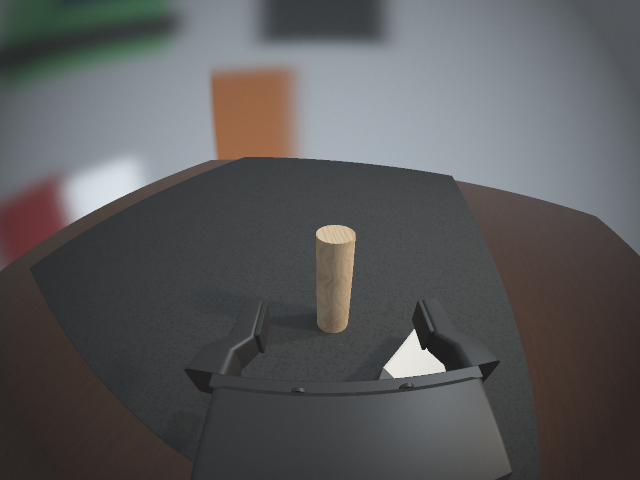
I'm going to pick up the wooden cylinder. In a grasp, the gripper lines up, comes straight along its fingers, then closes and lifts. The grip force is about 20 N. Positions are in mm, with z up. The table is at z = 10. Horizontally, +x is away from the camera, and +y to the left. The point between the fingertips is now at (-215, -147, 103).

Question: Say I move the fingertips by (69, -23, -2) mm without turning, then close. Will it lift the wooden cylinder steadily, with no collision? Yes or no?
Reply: No
